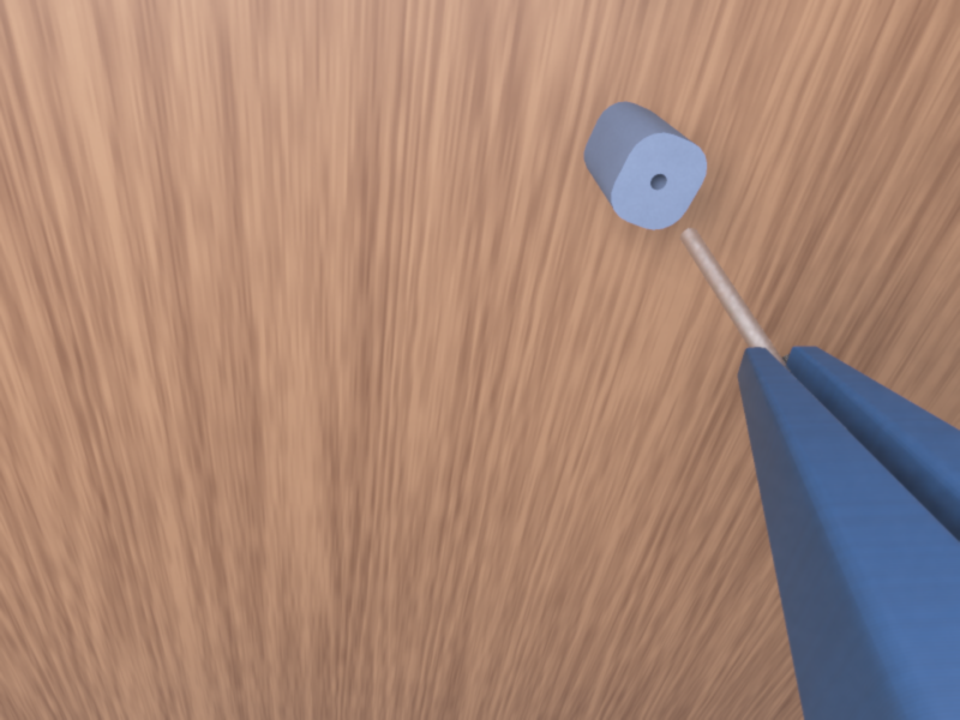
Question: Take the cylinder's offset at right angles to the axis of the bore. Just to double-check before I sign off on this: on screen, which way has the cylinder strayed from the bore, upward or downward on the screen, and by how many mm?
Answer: Downward, 3.4 mm

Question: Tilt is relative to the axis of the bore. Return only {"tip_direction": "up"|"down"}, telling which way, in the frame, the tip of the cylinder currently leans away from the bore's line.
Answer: {"tip_direction": "up"}

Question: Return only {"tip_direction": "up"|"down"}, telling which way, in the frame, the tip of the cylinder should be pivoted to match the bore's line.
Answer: {"tip_direction": "down"}

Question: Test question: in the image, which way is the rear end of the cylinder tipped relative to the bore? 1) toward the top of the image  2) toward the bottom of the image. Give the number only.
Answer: 2

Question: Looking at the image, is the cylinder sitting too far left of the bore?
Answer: Yes

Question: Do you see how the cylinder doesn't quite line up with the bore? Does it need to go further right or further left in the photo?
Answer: It needs to go further right.

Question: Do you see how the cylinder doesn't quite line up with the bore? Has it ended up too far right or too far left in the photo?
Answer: It's ended up too far left.

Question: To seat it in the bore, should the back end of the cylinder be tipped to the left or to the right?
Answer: left

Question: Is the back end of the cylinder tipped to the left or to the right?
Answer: right
